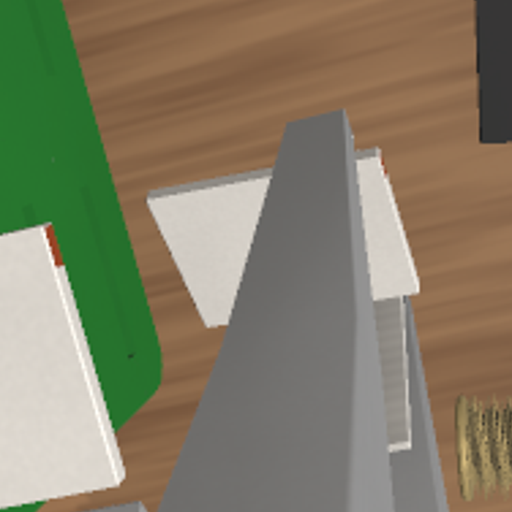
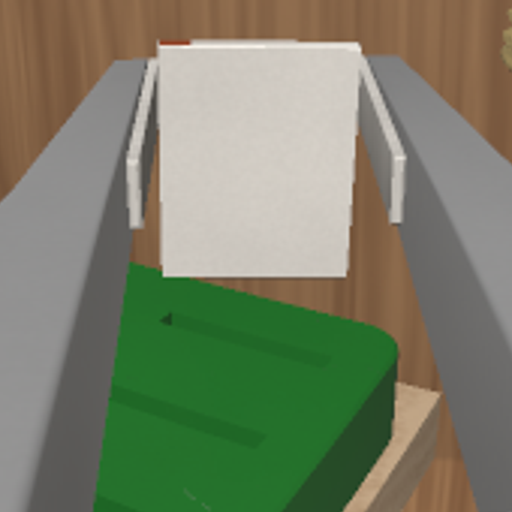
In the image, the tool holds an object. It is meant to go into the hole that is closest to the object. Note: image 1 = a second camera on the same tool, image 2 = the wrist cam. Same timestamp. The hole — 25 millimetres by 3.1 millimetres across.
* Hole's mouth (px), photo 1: (108,272)
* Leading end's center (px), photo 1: (177,262)
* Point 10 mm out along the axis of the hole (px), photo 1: (175,256)
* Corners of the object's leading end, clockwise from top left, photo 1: (147,190), (207,318), (205,327), (144,200)
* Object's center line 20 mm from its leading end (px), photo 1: (314,238)
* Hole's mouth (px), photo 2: (243,339)
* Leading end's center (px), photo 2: (254,274)
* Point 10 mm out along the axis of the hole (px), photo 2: (243,275)
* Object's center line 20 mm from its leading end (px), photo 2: (257,135)
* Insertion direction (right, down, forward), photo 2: [0.01, 0.94, 0.33]
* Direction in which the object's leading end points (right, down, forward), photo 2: [-0.01, 0.93, 0.38]
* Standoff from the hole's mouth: 9.7 mm
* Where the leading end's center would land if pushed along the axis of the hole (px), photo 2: (254,336)
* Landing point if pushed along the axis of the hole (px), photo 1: (113,276)

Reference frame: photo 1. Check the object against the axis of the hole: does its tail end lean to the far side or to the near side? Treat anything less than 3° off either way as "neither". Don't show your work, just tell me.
neither

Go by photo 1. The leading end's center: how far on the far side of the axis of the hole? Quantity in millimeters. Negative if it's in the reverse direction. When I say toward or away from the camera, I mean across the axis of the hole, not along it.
+1.4

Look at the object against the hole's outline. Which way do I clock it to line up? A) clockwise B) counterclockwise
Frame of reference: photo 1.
A

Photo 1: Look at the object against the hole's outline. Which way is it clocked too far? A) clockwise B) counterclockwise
B

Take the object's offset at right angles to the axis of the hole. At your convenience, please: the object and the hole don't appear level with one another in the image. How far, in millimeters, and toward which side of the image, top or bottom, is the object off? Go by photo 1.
Toward the bottom, 0.8 mm

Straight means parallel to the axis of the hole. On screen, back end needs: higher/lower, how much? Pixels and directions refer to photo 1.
Higher, 2.8°
